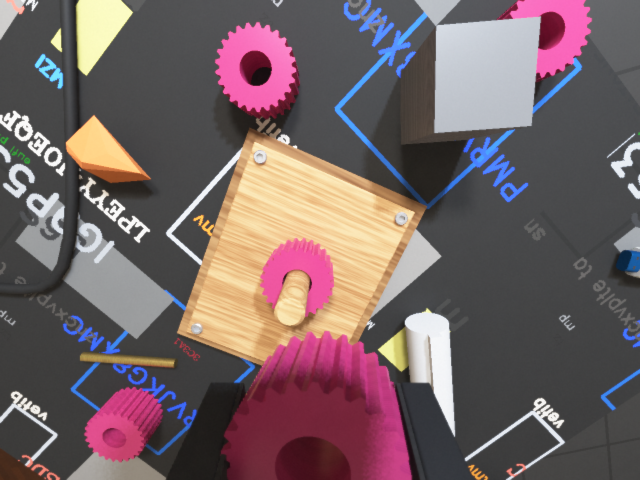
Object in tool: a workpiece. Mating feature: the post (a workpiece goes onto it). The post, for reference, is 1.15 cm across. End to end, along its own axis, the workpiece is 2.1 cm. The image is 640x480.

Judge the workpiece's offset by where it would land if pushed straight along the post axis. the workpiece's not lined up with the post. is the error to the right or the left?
to the right
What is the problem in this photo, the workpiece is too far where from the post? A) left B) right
B
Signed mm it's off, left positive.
-13.4 mm
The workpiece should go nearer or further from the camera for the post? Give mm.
Nearer, 1.9 mm.
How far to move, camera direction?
1.9 mm toward the camera.
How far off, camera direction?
1.9 mm too far from the camera.
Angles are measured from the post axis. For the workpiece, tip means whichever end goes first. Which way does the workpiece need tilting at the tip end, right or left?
Left
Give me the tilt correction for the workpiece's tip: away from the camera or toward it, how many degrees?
Toward the camera, 5°
